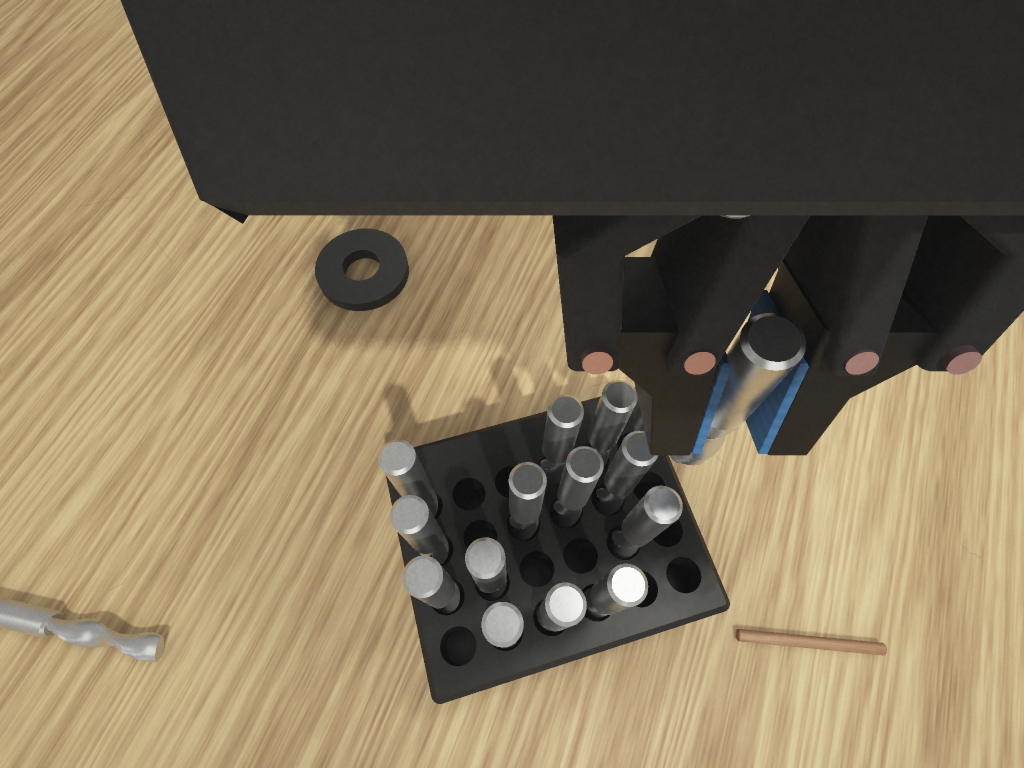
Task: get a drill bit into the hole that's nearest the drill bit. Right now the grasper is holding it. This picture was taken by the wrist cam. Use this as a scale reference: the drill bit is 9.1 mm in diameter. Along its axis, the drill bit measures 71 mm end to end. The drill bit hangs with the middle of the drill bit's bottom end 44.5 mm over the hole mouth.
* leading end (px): [687, 457]
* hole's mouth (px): [649, 487]
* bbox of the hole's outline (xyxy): [632, 471, 665, 503]
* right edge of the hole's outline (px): [665, 487]
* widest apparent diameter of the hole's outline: 34 px
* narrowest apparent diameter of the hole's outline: 31 px
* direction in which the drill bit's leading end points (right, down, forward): [0.11, 0.35, 0.93]
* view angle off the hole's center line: 19°
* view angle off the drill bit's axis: 17°
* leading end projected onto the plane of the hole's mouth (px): [650, 498]
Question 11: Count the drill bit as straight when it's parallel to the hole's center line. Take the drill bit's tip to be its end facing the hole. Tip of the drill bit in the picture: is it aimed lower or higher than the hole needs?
higher
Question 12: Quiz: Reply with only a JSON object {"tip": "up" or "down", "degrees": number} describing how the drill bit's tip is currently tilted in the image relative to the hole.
{"tip": "up", "degrees": 4}
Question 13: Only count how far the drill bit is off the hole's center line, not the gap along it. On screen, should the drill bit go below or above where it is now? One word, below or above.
above
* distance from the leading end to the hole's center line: 3.6 mm
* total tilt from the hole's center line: 7°
